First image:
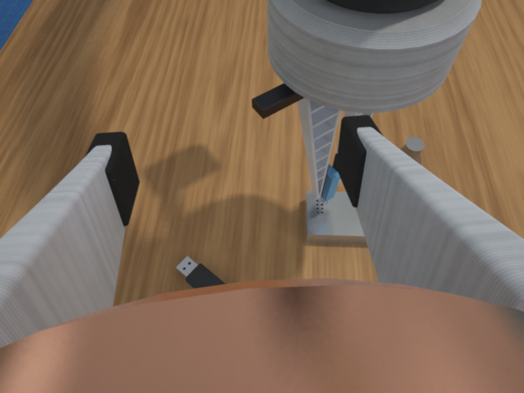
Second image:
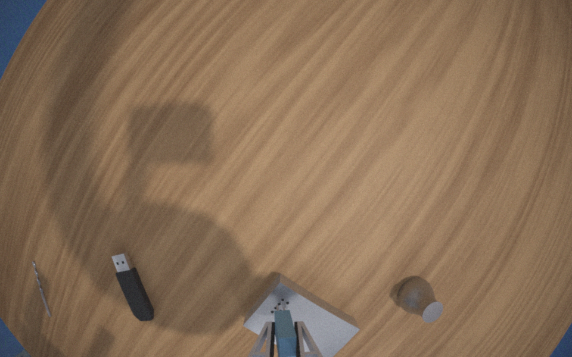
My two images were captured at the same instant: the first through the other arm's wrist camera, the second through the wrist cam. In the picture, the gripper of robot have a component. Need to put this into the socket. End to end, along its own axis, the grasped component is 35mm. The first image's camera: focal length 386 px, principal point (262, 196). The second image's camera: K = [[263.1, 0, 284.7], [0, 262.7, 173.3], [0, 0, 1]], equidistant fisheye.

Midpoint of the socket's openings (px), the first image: (319, 206)
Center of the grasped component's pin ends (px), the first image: (320, 200)
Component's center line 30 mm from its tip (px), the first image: (328, 175)
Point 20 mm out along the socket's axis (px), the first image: (322, 192)
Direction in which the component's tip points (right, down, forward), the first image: [-0.05, 0.59, 0.81]
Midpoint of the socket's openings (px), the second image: (279, 307)
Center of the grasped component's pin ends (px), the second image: (280, 313)
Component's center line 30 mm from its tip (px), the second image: (286, 344)
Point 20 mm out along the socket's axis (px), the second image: (279, 326)
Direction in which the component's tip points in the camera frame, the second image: [-0.10, 0.00, 0.99]
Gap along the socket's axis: 8 mm
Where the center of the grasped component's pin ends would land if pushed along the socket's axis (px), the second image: (280, 306)
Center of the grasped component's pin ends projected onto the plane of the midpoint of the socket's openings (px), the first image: (319, 205)
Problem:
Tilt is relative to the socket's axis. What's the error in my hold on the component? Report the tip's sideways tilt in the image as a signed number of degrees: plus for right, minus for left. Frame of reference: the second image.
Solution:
-5°
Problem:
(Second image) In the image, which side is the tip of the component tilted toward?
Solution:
Left
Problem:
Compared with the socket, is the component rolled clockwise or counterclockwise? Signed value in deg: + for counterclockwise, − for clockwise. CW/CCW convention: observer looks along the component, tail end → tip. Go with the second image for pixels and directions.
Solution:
37
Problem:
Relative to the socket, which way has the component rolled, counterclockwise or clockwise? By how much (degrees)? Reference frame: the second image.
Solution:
Counterclockwise, 37°
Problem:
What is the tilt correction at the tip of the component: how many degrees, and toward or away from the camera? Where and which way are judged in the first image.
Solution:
5° away from the camera
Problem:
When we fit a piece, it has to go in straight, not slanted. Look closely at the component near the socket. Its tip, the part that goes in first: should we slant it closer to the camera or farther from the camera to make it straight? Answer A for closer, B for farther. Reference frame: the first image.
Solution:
B
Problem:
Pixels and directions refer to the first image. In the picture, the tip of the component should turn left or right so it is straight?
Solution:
right
